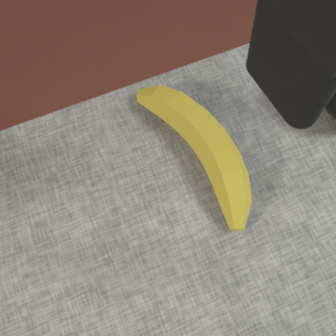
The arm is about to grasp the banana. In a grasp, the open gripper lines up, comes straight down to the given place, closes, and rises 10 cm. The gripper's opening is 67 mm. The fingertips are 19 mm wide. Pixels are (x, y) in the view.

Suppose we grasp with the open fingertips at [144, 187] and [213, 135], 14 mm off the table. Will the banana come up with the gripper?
No.
